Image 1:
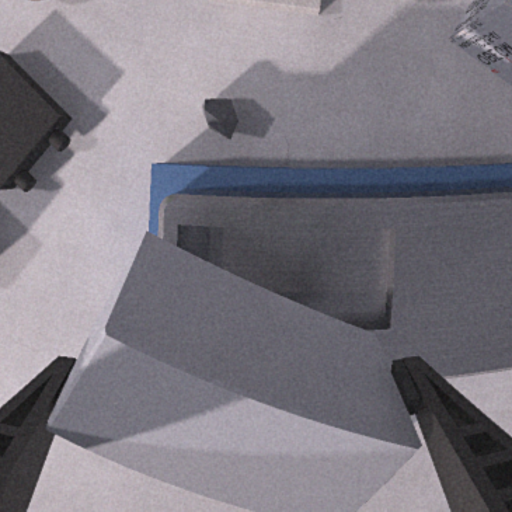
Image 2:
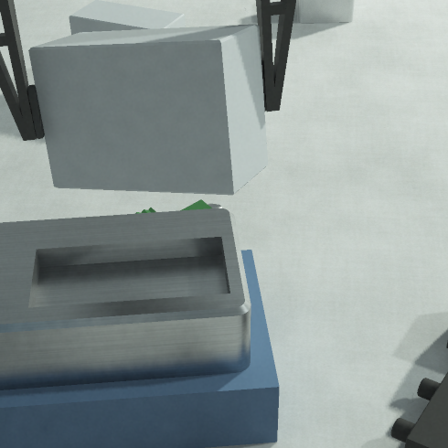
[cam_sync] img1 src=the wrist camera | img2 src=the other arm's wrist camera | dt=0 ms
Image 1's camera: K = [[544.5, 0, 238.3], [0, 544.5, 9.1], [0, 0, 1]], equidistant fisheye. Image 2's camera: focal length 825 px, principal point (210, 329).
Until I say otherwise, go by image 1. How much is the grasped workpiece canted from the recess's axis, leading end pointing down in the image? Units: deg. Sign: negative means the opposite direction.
-15

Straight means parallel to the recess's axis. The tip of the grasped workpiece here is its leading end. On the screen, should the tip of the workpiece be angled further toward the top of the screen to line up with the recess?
No

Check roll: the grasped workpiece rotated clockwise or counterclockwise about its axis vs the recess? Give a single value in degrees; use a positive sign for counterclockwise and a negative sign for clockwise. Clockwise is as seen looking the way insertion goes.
-27

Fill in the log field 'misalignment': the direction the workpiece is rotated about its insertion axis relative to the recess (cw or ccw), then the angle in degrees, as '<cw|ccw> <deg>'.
cw 27

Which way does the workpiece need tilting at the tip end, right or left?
Right

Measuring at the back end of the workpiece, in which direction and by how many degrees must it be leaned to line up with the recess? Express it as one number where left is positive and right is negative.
+2°

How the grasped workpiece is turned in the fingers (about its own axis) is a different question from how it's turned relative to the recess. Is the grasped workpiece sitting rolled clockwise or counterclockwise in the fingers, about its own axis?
clockwise

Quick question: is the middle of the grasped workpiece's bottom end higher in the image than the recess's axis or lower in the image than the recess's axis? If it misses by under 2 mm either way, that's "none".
lower

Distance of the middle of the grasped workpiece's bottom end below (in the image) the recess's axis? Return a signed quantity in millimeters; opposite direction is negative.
+5

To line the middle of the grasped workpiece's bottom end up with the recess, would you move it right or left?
right

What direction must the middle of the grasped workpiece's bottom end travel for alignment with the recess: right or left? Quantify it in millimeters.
13 mm right
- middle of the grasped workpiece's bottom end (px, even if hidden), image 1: (236, 332)
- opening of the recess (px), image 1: (285, 281)
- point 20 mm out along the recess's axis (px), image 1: (288, 299)
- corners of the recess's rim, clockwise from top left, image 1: (177, 224), (395, 228), (390, 329), (174, 325)
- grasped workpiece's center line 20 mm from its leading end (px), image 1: (235, 383)
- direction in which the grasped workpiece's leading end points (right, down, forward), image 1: [0.00, 0.01, 1.00]
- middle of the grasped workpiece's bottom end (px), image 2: (161, 177)
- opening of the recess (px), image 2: (129, 270)
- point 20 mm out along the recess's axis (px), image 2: (123, 218)
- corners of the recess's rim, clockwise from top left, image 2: (36, 249), (221, 236), (230, 293), (28, 307)
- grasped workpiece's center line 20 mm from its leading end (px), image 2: (152, 111)
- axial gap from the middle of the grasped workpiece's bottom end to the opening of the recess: 30 mm
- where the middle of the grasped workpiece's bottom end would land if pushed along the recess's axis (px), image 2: (167, 257)
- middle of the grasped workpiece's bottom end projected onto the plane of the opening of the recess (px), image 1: (241, 299)
